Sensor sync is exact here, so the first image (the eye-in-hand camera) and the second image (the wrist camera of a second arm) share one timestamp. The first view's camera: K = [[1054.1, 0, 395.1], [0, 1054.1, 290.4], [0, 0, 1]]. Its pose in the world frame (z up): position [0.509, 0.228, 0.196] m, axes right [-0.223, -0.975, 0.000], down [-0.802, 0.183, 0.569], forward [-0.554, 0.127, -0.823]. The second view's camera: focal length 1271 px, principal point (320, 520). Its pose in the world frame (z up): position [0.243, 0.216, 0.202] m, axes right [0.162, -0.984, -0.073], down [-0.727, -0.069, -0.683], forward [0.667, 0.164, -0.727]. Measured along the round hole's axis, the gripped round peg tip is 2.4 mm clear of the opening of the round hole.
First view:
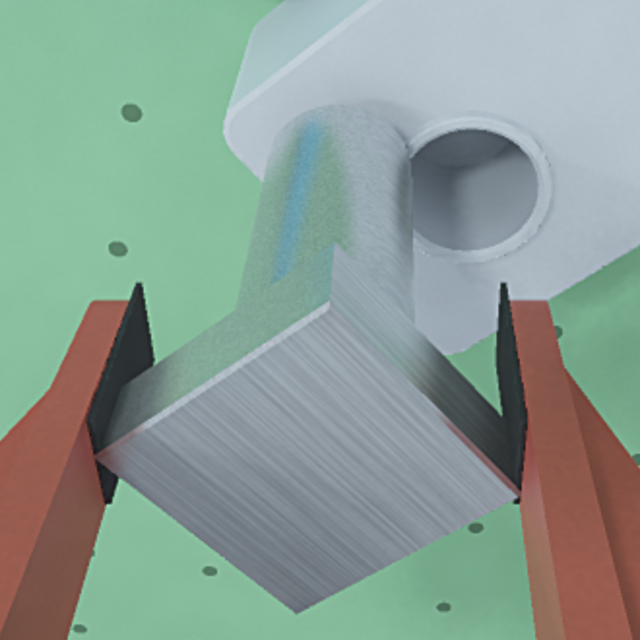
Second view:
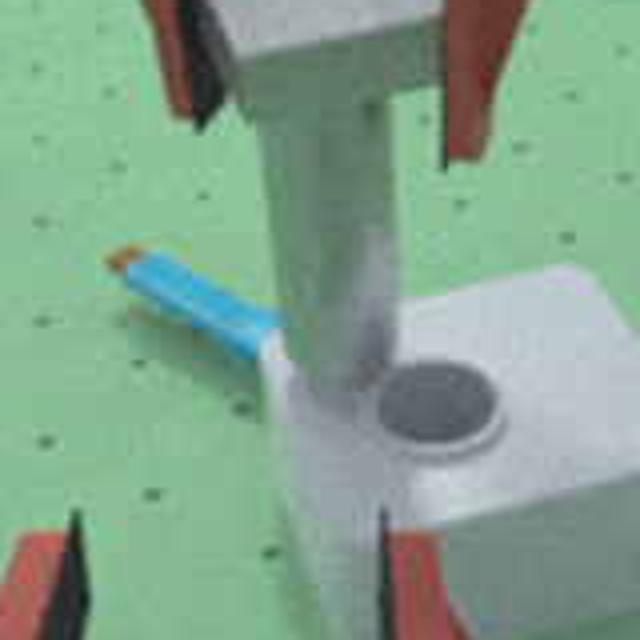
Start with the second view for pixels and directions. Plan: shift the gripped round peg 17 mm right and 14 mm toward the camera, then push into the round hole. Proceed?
Yes. It's already straight, so go ahead.
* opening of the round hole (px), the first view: (469, 194)
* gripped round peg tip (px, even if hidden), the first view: (339, 165)
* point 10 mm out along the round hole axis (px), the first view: (473, 225)
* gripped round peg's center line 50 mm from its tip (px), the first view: (322, 357)
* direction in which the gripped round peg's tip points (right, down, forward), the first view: [0.00, -0.57, 0.82]
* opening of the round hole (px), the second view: (434, 400)
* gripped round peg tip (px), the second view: (342, 347)
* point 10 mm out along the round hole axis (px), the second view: (434, 359)
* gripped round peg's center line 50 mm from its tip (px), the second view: (323, 112)
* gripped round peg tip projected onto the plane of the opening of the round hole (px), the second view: (342, 356)
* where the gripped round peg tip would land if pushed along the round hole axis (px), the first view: (340, 158)
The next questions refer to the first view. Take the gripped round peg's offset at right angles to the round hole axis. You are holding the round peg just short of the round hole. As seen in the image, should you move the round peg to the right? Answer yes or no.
Yes
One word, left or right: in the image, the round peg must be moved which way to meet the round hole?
right
